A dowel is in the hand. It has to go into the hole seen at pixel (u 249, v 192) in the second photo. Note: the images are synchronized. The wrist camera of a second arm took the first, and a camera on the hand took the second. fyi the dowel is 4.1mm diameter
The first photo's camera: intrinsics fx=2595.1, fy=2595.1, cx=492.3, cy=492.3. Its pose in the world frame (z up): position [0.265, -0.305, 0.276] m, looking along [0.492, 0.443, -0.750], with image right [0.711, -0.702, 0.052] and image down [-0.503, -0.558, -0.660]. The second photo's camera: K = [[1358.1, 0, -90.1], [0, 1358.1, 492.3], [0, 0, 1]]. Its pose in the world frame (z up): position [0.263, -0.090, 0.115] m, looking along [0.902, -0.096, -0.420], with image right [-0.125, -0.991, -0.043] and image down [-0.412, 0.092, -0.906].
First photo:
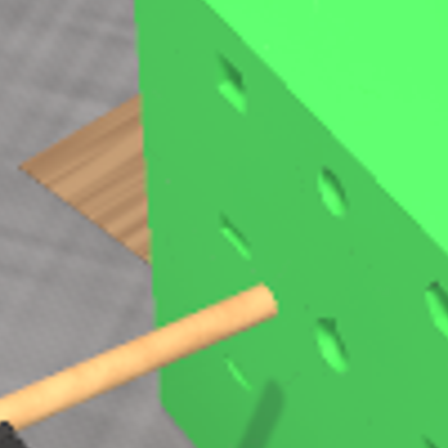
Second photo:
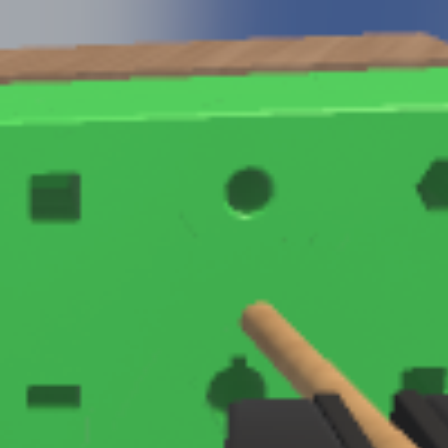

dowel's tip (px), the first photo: [266, 301]
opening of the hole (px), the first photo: [332, 192]
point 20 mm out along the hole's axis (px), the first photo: [176, 257]
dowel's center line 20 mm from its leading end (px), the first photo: [116, 367]
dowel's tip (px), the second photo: [258, 320]
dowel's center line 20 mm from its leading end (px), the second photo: [308, 372]
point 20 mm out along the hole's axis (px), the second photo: [284, 236]
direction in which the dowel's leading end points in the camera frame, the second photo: [-0.01, -0.37, 0.93]
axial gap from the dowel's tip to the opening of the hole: 9 mm
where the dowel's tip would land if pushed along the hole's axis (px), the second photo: [244, 297]
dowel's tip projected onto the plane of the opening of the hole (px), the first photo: [332, 272]

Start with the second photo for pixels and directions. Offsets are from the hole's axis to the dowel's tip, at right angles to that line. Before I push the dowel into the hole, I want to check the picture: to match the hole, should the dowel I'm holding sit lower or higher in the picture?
higher

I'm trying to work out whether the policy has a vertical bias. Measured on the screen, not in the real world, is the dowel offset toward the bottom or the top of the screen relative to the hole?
Bottom

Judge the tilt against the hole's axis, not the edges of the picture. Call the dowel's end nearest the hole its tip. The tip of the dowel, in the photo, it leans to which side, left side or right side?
left

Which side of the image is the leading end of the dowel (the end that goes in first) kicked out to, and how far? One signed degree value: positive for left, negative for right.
3.0°

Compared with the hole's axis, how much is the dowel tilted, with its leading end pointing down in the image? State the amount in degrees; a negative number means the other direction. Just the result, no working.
+3.1

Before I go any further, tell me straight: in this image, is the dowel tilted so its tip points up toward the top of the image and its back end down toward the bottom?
No

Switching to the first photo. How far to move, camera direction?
9 mm toward the camera.

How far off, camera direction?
9 mm too far from the camera.
